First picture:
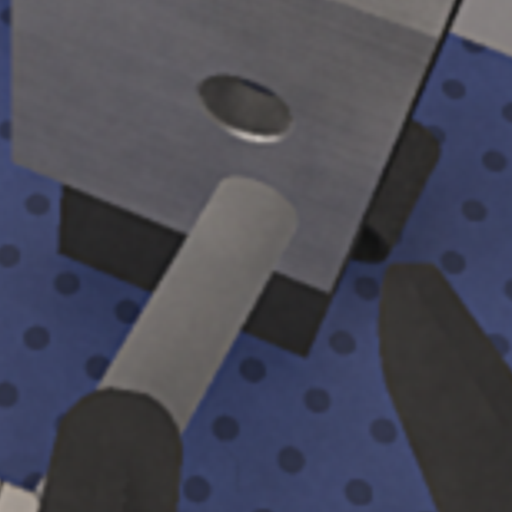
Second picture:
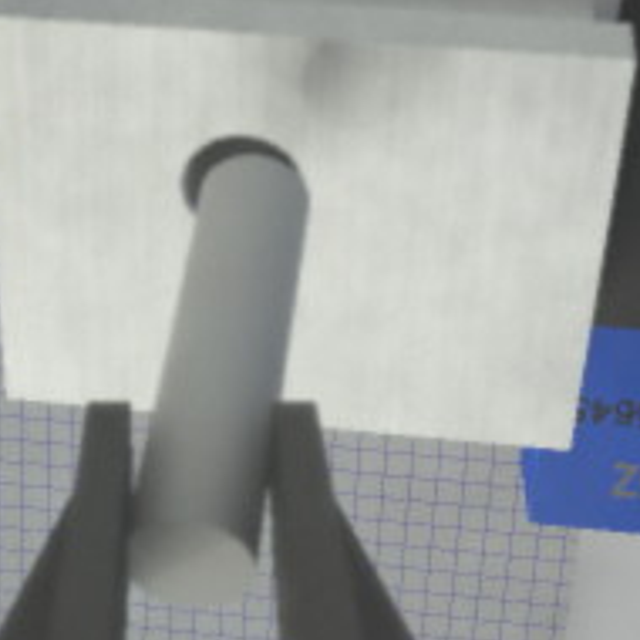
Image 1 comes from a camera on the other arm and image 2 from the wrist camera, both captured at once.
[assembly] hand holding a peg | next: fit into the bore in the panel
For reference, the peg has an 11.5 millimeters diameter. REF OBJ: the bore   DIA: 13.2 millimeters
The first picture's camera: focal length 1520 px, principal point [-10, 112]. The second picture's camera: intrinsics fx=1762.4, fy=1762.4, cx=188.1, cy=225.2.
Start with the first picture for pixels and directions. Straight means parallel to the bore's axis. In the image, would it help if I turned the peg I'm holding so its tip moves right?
No

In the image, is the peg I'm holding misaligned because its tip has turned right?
Yes

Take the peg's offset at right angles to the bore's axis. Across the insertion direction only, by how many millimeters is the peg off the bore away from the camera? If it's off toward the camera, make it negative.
+2 mm

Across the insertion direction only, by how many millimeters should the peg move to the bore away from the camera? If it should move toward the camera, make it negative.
-2 mm

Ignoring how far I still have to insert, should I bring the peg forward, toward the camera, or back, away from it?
I should bring it forward.

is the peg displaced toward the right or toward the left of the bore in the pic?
toward the right

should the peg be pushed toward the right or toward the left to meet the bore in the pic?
toward the left
